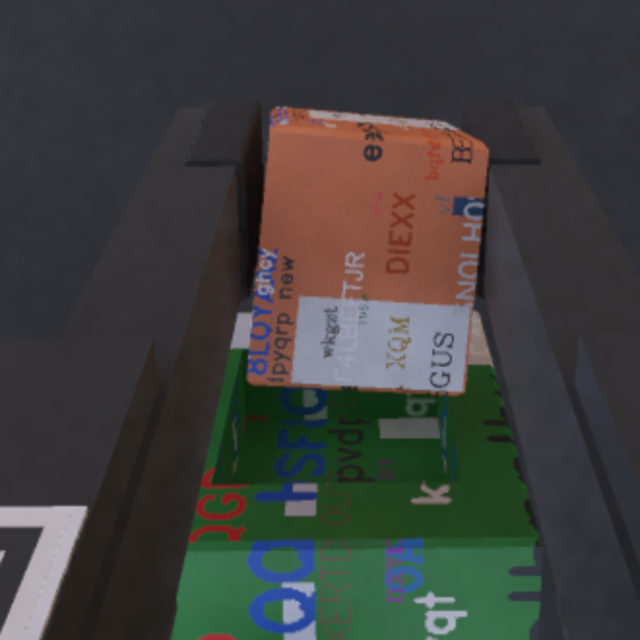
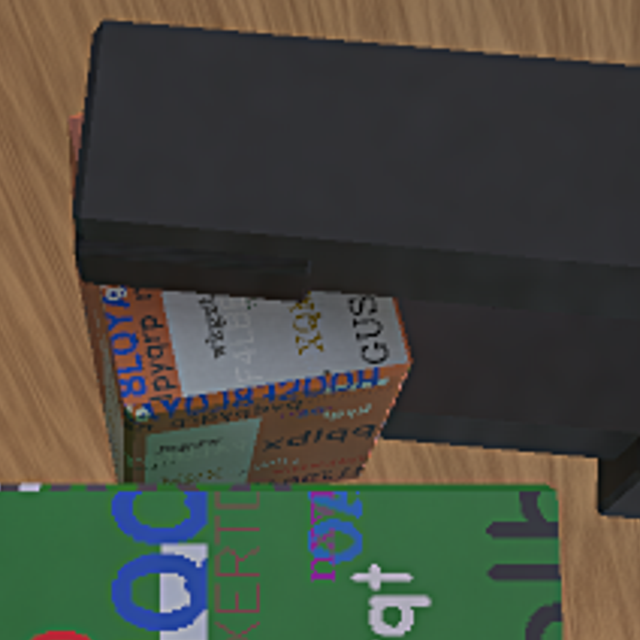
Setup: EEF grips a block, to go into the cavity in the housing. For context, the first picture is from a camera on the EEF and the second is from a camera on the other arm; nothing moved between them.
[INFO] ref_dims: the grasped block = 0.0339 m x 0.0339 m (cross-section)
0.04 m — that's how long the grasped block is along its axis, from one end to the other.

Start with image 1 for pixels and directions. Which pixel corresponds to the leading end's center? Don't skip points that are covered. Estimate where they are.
[347, 352]
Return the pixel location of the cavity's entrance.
[338, 407]
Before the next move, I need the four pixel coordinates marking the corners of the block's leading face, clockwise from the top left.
[257, 317], [423, 327], [456, 395], [252, 384]
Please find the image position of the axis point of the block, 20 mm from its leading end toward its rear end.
[358, 238]
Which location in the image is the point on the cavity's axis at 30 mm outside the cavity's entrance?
[336, 252]
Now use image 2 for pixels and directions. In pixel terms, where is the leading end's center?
[257, 450]
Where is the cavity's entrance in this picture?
[232, 547]
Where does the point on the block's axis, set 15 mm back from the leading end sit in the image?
[233, 343]
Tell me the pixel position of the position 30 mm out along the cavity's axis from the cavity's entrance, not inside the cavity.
[232, 315]
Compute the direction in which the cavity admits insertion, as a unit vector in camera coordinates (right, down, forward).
[0.00, 0.99, -0.16]
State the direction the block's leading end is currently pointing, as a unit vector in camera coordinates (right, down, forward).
[0.20, 0.95, -0.25]
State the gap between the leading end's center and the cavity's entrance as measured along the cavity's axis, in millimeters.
12.8
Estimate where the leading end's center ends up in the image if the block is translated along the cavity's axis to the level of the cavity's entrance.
[257, 550]
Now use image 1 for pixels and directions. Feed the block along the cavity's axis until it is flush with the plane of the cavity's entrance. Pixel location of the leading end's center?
[348, 418]
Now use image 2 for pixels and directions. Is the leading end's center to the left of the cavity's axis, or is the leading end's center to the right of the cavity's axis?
Right
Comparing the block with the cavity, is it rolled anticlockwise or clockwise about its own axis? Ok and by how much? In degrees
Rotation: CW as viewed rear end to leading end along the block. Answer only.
5° anticlockwise
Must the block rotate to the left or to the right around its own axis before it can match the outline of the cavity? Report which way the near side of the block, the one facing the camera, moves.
Left
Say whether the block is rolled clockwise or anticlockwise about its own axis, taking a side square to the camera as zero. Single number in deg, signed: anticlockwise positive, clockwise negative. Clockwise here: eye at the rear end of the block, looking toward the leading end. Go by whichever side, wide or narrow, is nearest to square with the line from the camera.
11
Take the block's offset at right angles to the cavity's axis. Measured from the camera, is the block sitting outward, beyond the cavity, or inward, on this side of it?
Outward
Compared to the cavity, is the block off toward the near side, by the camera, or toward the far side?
Toward the far side, 1.8 mm.
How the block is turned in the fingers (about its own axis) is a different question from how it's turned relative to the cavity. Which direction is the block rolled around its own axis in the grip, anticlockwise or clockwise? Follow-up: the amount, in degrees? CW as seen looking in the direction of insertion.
5° anticlockwise
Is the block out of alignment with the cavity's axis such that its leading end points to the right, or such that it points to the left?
Right
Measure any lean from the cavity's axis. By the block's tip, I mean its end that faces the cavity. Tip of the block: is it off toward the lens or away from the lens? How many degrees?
Toward the lens, 6°
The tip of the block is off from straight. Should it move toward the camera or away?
away
